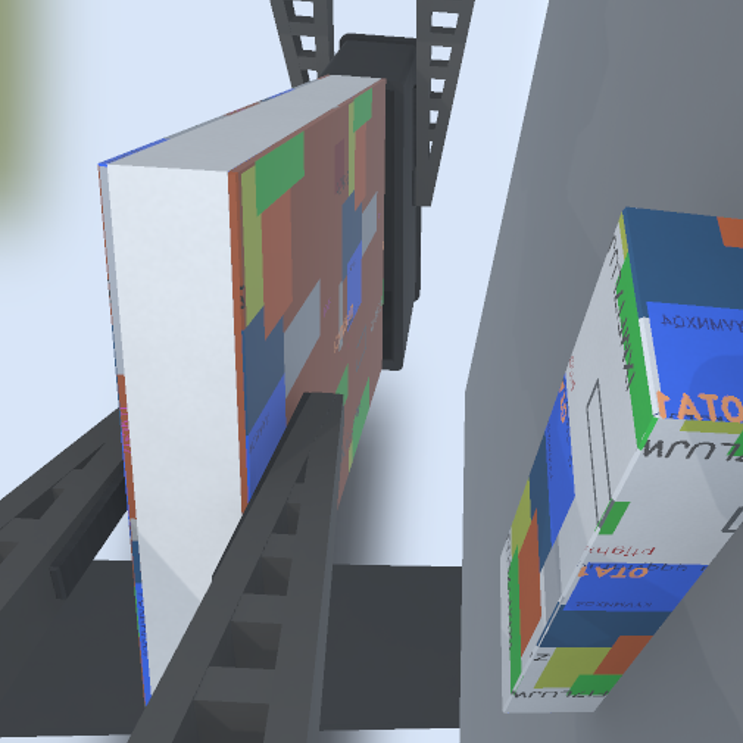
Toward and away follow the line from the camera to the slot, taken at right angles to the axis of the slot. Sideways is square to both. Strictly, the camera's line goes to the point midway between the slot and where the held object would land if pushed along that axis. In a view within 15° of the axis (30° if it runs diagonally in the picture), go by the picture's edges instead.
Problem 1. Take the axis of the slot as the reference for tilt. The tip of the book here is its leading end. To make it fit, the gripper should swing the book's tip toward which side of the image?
Left
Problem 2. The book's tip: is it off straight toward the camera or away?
Away, by 8°.
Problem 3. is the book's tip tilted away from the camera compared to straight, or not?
yes
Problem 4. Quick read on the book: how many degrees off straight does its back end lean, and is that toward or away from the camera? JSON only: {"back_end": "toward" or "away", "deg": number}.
{"back_end": "toward", "deg": 8}
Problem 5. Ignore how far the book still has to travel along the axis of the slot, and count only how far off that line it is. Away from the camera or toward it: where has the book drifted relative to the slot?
Toward it
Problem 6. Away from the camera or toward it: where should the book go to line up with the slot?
Away from it
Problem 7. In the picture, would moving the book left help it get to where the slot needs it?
No
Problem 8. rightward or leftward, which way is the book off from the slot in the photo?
leftward
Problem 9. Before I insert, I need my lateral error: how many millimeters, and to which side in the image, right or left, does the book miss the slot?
2 mm, left
